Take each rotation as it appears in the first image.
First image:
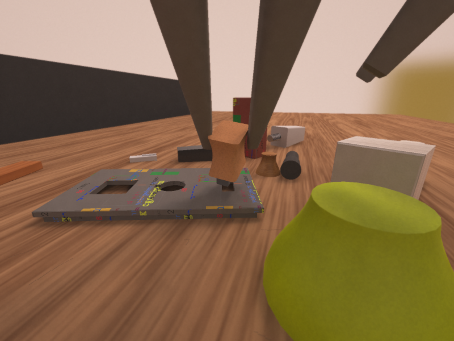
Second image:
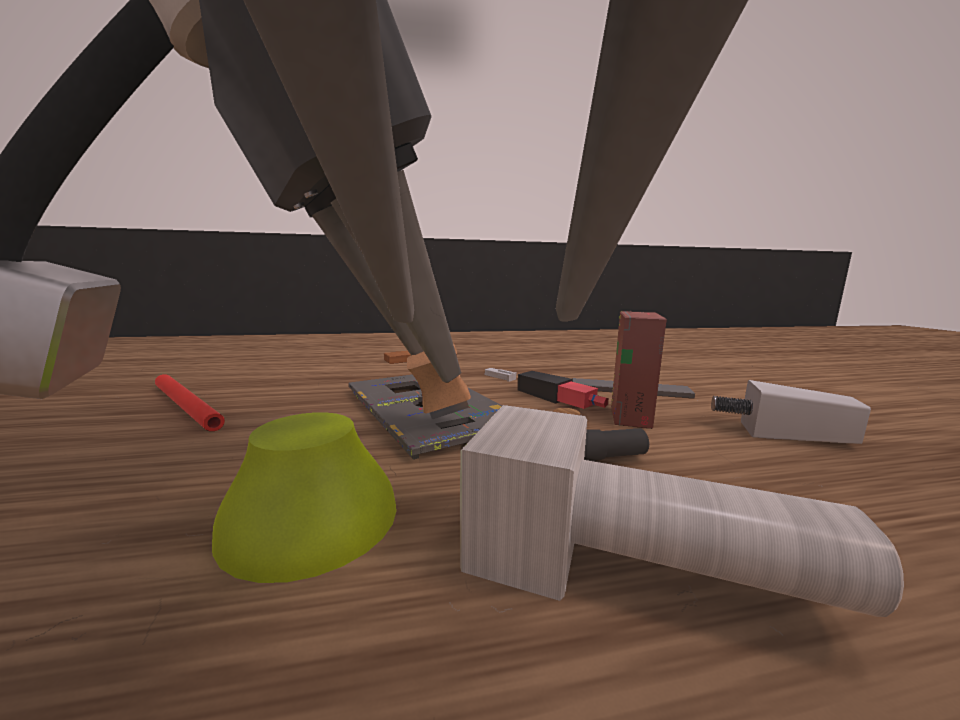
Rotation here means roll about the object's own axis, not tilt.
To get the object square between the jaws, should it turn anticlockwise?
Yes
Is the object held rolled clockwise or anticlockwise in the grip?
Clockwise
